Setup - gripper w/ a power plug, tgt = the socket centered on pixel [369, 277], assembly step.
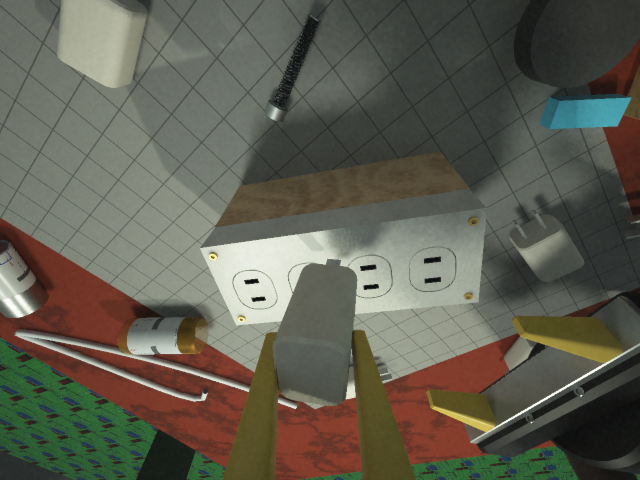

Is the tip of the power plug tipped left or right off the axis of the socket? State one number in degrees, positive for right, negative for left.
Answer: 6

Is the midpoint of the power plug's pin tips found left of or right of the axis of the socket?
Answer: Left

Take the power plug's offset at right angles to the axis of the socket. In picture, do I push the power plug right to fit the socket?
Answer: Yes

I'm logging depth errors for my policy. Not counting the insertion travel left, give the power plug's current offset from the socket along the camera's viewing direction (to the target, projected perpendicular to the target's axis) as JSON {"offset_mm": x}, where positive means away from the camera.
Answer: {"offset_mm": -12}

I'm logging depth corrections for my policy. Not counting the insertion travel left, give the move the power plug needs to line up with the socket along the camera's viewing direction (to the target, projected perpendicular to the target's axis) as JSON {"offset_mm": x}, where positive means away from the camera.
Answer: {"offset_mm": 12}

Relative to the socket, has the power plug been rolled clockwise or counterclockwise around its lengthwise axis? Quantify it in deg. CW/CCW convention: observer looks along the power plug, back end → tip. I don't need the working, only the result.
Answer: Clockwise, 11°

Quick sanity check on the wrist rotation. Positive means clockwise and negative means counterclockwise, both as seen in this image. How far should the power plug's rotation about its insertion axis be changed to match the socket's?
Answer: -11°

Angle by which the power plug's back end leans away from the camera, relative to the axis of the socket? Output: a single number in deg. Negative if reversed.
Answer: -3

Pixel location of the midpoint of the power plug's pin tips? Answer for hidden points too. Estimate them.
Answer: (334, 271)

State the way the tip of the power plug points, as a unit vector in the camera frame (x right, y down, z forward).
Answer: [0.17, -0.48, 0.86]

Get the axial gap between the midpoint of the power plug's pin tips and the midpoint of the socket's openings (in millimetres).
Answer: 10 mm

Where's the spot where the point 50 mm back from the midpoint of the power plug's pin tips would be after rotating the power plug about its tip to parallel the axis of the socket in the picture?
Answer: (330, 362)
